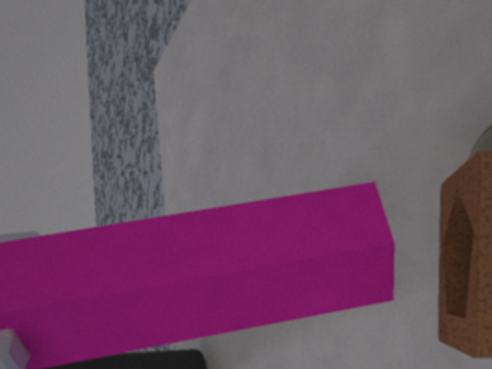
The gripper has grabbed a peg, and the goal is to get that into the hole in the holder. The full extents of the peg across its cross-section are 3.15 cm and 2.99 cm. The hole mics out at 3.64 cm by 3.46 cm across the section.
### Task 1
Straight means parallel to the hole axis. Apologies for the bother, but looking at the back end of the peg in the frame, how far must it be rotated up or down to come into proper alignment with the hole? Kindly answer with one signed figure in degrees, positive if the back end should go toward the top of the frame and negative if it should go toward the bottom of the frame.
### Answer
+11°
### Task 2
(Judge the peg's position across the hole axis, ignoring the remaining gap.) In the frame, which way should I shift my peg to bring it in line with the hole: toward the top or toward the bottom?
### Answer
bottom
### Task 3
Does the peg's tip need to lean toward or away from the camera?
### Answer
It needs to lean toward the camera.
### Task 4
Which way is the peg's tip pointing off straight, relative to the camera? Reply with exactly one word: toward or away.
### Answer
away
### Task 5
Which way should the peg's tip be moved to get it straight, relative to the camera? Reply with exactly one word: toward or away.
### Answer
toward
